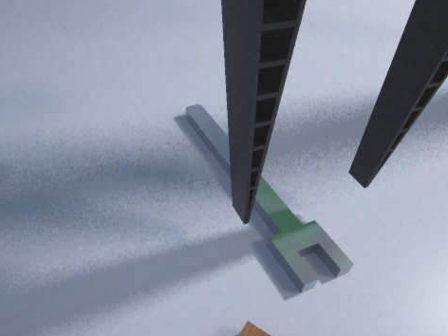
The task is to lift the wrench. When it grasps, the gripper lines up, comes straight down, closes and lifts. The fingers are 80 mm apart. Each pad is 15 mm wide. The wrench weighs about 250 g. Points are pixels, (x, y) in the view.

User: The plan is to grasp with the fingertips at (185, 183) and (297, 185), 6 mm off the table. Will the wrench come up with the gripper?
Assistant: Yes
